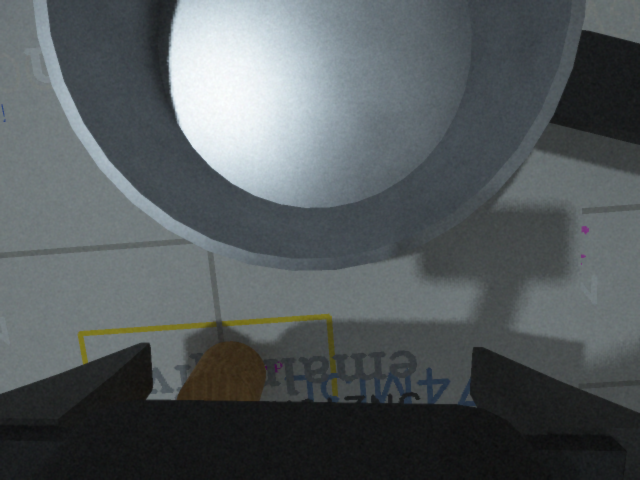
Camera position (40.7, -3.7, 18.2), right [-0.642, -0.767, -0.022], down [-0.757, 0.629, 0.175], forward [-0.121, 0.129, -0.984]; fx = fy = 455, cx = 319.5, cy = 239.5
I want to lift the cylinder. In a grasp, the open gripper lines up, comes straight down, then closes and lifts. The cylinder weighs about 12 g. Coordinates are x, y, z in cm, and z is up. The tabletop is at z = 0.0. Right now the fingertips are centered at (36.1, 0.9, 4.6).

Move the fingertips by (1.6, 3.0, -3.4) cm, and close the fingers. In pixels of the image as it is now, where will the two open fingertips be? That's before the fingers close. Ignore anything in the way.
(104, 342) and (359, 345)

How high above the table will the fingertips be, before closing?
1.2 cm

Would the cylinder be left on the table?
Yes
